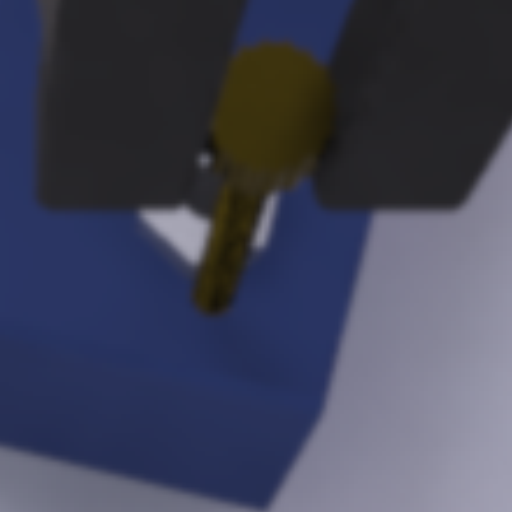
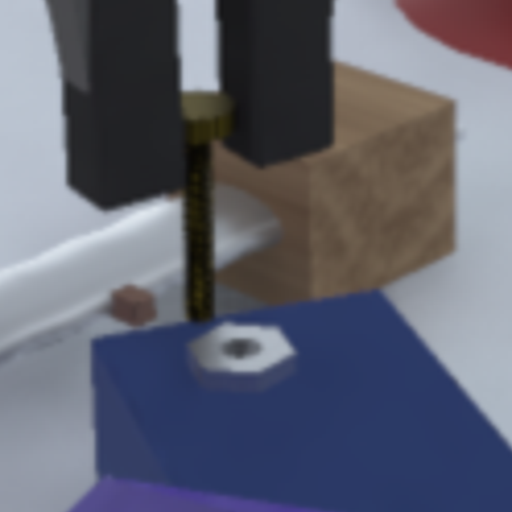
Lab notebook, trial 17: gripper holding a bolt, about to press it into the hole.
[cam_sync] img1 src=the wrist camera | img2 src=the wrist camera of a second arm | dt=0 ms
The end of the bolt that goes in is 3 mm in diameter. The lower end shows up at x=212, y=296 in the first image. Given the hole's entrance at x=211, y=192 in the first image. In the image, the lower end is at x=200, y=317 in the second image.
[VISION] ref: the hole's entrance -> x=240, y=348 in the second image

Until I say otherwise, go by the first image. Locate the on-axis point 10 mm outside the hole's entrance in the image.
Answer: x=238, y=101

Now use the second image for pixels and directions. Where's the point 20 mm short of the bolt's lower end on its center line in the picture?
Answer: x=196, y=115

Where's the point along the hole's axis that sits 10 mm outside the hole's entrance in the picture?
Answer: x=238, y=246

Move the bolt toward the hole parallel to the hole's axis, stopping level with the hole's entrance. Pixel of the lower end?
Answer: x=200, y=319

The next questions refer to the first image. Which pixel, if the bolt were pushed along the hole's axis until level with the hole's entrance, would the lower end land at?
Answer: x=212, y=297

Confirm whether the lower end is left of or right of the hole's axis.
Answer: right

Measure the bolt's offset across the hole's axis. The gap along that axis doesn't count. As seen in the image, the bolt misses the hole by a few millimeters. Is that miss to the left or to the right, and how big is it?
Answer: To the right, 2 mm

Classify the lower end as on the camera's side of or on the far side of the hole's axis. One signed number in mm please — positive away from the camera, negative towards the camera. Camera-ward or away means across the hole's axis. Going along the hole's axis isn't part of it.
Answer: -7

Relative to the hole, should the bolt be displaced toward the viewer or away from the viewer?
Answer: Away from the viewer

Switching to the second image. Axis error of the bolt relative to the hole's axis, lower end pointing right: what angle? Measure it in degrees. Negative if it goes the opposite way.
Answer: -1

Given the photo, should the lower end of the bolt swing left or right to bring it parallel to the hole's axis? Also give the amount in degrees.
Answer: right, 1°
